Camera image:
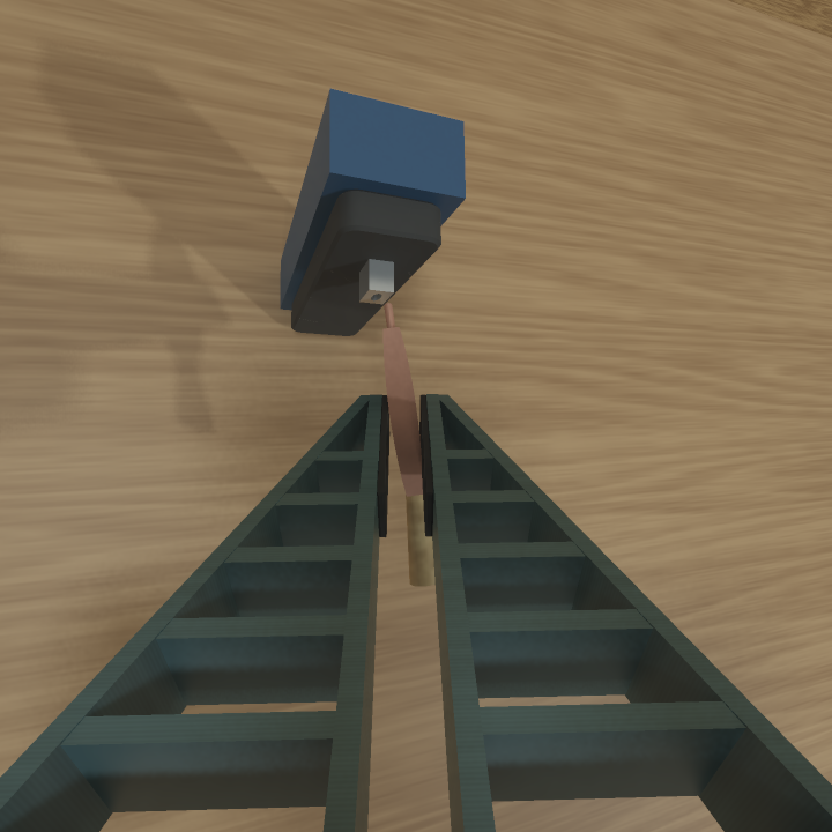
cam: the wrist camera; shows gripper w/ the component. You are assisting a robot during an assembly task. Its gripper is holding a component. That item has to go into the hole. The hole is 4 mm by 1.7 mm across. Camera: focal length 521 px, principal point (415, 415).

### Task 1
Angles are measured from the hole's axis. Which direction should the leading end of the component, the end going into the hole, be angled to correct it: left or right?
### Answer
right
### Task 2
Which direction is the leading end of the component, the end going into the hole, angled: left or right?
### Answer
left
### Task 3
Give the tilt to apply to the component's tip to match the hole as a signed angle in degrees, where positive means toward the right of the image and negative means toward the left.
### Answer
+7.5°
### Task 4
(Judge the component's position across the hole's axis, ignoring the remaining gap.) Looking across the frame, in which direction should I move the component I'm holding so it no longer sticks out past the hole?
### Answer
To the left.
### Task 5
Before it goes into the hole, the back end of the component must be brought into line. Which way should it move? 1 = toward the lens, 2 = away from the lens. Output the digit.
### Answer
1
